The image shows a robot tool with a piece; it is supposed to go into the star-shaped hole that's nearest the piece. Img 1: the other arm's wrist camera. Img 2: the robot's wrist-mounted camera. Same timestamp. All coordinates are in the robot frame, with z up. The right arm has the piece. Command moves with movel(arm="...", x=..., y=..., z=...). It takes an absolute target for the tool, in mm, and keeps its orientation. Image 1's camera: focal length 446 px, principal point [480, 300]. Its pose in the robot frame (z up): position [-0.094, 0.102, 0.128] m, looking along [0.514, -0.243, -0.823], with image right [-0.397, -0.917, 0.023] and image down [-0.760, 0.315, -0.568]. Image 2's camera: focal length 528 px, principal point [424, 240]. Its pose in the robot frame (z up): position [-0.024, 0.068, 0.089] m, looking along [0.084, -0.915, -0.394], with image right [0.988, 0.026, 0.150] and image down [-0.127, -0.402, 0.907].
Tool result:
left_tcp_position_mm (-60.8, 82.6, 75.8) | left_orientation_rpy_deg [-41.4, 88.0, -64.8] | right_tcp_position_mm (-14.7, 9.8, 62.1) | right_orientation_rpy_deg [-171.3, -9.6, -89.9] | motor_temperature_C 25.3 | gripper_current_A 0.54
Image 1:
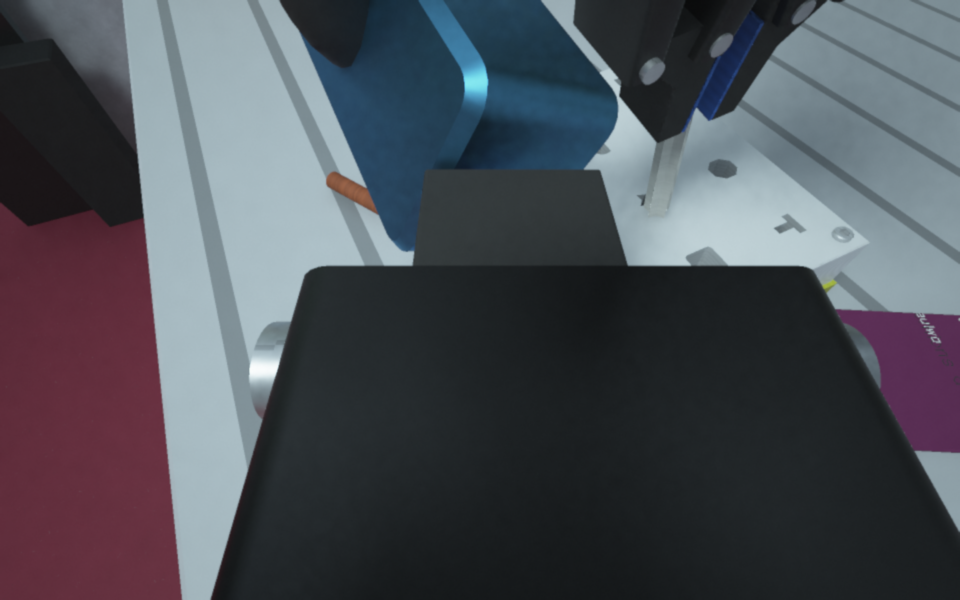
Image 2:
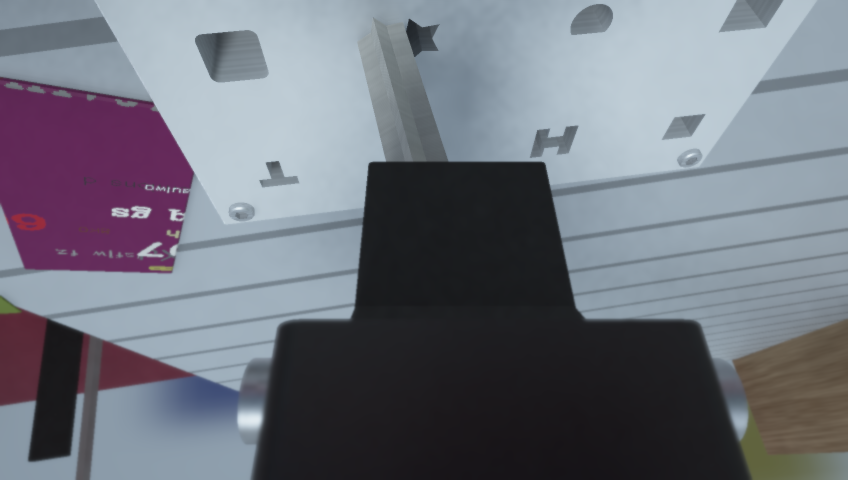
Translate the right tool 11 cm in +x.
movel(arm="right", x=95.3, y=9.8, z=62.1)
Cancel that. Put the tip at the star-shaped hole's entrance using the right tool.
movel(arm="right", x=-9.0, y=8.5, z=61.8)
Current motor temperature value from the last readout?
25.3 C
